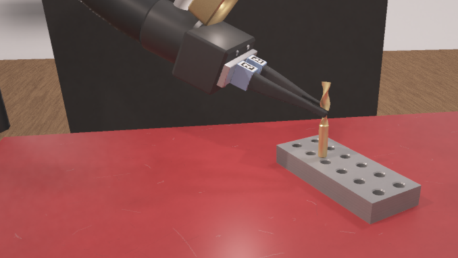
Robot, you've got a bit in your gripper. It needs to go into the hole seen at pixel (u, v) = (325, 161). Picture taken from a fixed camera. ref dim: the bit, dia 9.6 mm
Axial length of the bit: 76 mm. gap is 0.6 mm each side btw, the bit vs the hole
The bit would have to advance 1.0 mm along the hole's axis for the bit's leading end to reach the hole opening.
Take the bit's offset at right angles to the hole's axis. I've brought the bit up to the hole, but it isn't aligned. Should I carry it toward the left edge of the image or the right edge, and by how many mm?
The right edge, 3.7 mm

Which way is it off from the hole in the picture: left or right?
Left

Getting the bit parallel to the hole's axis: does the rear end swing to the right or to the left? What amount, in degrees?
0°

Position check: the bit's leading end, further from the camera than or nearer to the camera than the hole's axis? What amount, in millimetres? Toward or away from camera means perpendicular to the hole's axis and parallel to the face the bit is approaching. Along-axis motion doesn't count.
Hard to tell from this view: probably between 5.0 mm further and 15.0 mm further. I'd look again from closer, or from another side.

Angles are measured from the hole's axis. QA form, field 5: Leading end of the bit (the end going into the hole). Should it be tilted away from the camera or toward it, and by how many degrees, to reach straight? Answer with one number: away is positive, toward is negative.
5°

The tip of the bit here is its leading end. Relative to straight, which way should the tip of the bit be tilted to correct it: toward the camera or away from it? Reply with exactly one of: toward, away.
away

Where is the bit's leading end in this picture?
(322, 156)

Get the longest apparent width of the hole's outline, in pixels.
11

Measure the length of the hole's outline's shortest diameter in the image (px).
4

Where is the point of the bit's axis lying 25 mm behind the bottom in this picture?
(323, 133)

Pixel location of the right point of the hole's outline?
(331, 161)

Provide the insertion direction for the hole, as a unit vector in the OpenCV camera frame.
[-0.03, 0.90, 0.44]

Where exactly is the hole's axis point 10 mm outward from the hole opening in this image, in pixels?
(326, 152)

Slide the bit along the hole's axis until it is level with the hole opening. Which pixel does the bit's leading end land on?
(322, 157)
